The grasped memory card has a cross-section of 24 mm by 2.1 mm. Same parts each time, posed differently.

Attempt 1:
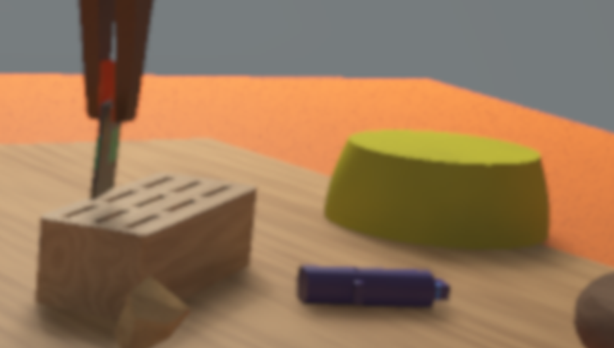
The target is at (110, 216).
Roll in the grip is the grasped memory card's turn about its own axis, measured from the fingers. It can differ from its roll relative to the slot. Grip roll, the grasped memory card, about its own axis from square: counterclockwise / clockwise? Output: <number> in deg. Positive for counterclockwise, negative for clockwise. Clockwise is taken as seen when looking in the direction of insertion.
17
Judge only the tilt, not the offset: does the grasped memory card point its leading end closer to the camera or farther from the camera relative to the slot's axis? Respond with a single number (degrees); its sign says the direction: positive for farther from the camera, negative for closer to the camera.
1
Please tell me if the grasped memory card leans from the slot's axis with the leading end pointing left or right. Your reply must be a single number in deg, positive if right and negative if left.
-2
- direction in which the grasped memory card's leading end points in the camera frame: [-0.09, 0.96, 0.26]
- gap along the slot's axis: 5 mm

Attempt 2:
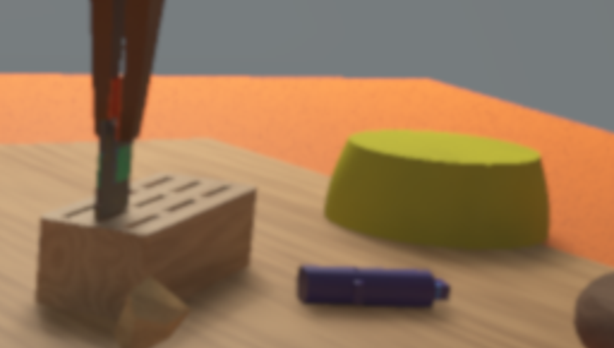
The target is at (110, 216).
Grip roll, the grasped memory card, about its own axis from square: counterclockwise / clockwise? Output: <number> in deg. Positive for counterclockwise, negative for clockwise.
0
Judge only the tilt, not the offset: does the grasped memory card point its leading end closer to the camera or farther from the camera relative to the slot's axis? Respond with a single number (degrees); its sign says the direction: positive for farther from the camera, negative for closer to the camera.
0
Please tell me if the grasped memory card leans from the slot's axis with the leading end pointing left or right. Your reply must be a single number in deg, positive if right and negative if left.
0
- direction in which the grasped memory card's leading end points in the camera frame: [-0.05, 0.97, 0.24]
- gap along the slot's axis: 1 mm

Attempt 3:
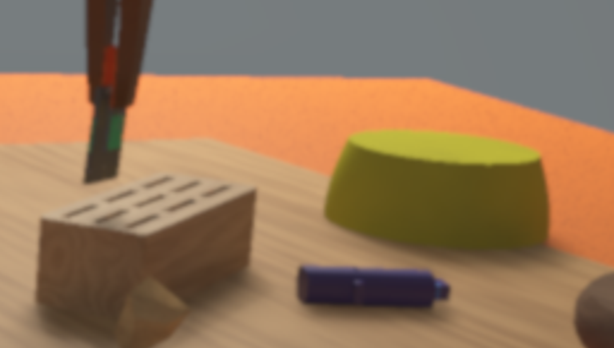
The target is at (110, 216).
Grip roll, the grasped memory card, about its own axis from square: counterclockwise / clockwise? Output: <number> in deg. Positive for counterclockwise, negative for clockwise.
0
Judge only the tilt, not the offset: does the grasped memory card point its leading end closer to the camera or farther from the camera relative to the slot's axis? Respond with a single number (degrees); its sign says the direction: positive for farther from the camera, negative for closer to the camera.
-2
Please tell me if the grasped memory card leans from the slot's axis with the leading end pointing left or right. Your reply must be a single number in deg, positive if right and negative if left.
-4
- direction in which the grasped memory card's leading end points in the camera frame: [-0.11, 0.97, 0.22]
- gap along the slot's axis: 10 mm
